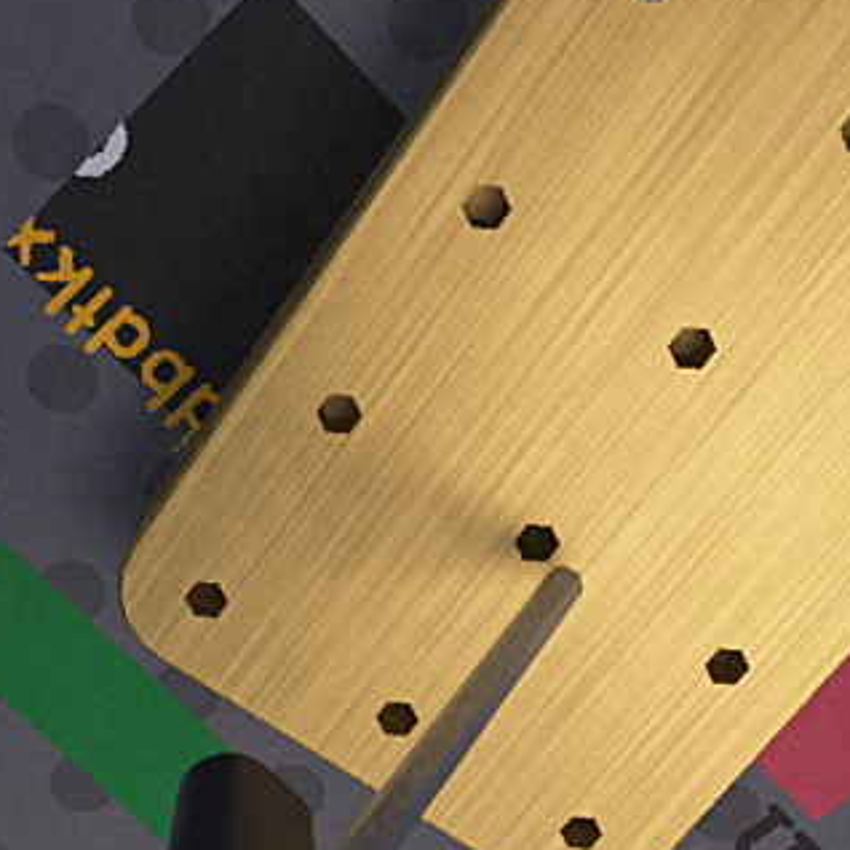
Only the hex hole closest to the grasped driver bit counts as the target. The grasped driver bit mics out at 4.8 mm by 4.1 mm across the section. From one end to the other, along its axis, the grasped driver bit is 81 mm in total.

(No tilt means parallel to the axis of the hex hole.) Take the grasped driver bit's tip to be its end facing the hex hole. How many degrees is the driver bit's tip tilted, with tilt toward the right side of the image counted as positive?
29°
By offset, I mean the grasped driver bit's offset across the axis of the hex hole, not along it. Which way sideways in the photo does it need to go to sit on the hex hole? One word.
left
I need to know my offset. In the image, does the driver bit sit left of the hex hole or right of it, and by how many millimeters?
Right of it, 2 mm
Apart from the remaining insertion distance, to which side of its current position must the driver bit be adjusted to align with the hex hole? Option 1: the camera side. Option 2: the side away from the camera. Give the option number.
1
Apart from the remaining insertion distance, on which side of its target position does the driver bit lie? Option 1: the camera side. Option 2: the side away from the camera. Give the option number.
2
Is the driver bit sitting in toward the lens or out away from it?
out
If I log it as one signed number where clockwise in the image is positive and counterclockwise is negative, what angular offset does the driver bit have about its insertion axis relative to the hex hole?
12°
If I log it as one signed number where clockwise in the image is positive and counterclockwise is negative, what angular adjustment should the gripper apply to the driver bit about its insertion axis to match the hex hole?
-12°
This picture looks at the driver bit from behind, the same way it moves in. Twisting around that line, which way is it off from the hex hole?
Clockwise.
